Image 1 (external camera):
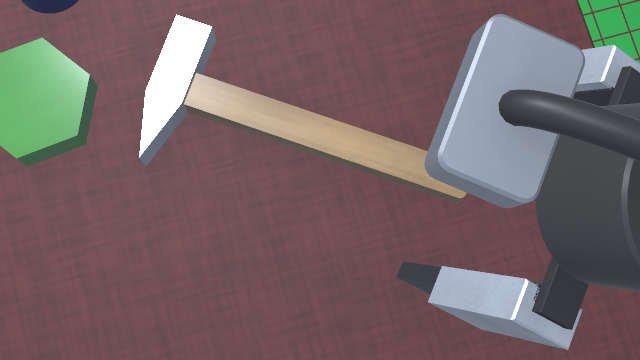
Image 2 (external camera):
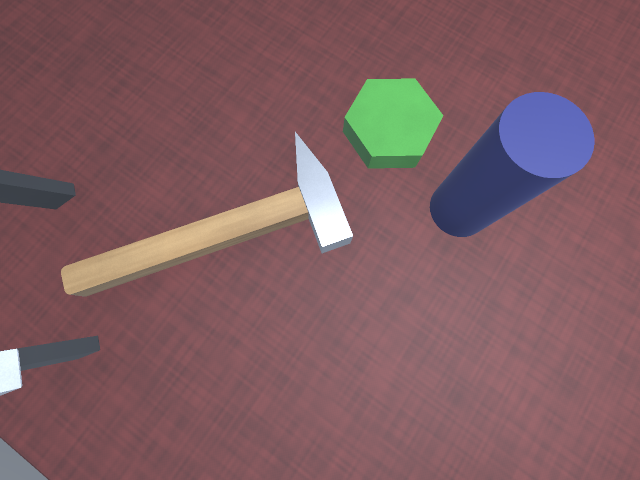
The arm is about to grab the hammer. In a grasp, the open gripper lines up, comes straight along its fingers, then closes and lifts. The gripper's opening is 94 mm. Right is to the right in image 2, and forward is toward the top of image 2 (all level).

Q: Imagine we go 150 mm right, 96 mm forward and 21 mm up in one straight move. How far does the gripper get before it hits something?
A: All the way
